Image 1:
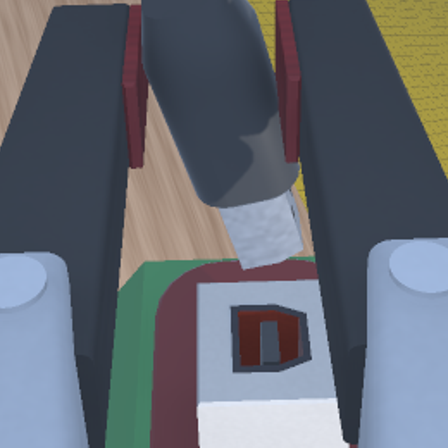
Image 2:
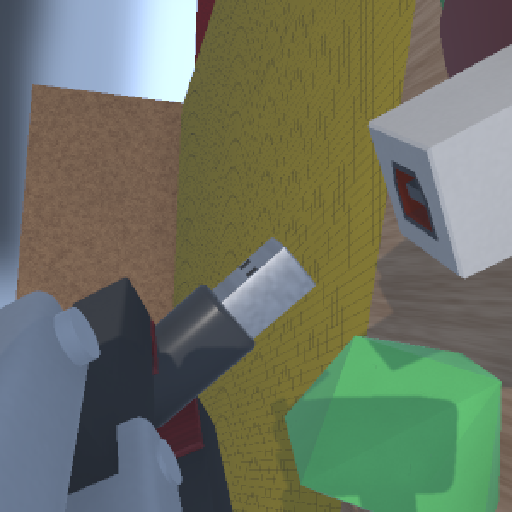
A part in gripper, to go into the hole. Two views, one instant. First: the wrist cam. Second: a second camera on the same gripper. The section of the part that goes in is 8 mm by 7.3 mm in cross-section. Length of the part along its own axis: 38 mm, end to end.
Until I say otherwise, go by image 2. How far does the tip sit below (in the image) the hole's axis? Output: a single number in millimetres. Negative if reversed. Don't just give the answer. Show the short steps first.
Tip at (293, 259), hole at (412, 198)
Gap along the axis ≈ 18.1 mm
Pushed straight in, it lands at (411, 198)
Its miss has a component of 0.3 px toward the top of the picture
Scale that way ≈ 7.13 px/mm
Offset = 0.3 / 7.13 = 0.0 mm
=> 0.0
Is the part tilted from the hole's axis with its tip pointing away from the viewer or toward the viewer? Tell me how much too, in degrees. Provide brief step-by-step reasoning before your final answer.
If it were straight, the part would be seen about 84° from end-on
It's seen about 86° from end-on
Its back end leans 86 - 84 = 2° away from the viewer, so its tip points toward the viewer
=> 2 deg toward
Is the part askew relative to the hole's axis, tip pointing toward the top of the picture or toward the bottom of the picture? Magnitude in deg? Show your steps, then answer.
Tip at (293, 259)
20 mm back along its center line: (190, 348)
If it were straight, that would be at (171, 321)
The difference has a component of 32.7 px toward the bottom of the picture
At about 6.54 px/mm, that's 32.7 / 6.54 = 5.0 mm
Its back end leans asin(5.0 / 20) = 14° that way, so its tip points toward the top of the picture
=> 14 deg up
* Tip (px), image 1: (271, 237)
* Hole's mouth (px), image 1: (270, 337)
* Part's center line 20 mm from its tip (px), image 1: (229, 121)
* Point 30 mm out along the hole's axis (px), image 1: (272, 162)
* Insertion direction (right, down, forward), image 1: [0.02, 0.81, 0.59]
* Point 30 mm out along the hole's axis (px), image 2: (219, 296)
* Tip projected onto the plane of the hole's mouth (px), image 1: (270, 336)
